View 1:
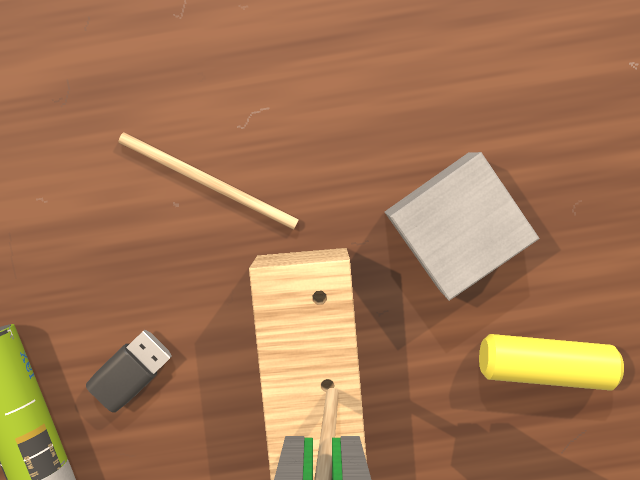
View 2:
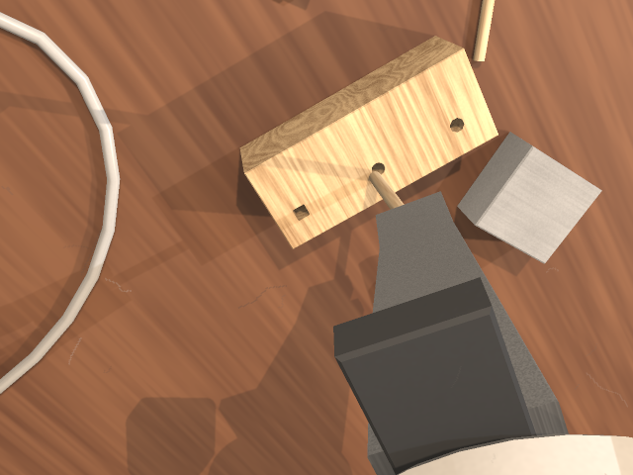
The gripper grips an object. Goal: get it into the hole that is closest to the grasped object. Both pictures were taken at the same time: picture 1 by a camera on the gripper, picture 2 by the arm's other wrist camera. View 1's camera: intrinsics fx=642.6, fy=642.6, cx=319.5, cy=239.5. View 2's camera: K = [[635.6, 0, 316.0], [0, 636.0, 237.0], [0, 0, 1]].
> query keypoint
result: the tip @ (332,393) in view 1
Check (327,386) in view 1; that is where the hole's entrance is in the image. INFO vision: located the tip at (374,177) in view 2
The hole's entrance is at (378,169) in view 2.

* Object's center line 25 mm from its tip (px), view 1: (329,424)
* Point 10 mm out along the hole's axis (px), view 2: (385,179)
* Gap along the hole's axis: 1.3 mm
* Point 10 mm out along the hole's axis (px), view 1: (327,397)
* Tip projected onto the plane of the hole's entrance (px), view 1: (332,392)
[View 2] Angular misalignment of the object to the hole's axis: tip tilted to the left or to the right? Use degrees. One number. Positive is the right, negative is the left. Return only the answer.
1
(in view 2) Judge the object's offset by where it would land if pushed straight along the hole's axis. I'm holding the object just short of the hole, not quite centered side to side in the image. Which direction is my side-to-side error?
Leftward.
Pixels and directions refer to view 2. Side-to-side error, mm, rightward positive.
-1.4 mm
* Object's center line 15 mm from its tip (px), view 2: (385,191)
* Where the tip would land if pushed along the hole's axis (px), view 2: (374,176)
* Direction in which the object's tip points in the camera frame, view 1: [0.06, -0.13, 0.99]
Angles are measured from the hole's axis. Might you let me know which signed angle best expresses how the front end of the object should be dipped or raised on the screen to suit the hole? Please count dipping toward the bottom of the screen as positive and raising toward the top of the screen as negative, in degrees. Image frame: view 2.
-3°
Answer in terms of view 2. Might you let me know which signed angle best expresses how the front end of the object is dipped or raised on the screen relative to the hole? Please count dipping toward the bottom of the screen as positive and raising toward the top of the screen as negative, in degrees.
+3°
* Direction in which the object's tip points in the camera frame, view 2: [-0.13, -0.38, 0.92]
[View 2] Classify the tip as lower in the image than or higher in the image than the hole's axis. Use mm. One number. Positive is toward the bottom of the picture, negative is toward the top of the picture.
2.3
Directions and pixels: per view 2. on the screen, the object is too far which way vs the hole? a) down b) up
a
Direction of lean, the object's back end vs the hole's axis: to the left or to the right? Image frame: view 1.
Left
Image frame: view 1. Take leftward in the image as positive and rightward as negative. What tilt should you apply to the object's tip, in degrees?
3°
